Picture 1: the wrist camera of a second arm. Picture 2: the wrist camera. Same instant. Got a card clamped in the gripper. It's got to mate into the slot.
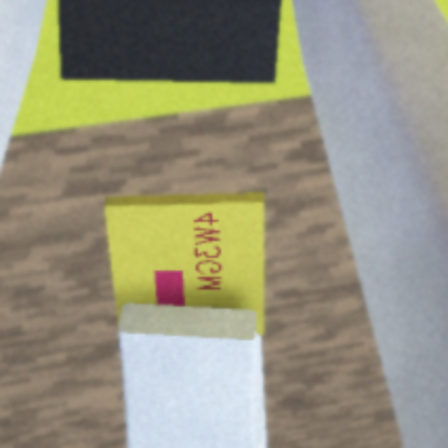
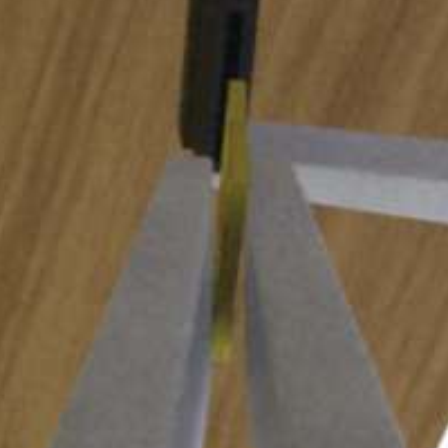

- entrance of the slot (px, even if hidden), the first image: [168, 67]
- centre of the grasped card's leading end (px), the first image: [184, 198]
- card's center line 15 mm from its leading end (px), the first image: [188, 264]
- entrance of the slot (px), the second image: [228, 88]
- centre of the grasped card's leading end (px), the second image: [229, 161]
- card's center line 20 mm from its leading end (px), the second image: [228, 226]
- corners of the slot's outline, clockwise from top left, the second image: [227, 11], [244, 12], [229, 161], [213, 160]
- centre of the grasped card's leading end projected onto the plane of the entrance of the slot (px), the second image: [213, 104]
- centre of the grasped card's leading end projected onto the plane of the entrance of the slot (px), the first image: [188, 58]
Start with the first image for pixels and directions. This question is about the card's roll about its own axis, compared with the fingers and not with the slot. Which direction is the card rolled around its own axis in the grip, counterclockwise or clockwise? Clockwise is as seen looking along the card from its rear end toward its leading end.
clockwise
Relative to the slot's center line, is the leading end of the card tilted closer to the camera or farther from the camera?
closer
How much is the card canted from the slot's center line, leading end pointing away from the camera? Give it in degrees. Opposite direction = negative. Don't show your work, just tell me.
-6
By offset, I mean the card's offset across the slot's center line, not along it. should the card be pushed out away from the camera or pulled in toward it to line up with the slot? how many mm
pulled in toward the camera, 2.2 mm
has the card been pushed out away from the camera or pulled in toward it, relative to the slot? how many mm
pushed out away from the camera, 2.2 mm
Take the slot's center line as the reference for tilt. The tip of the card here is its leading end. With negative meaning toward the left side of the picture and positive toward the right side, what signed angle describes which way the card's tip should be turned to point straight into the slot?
+3°
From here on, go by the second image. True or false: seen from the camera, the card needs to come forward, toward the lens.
True
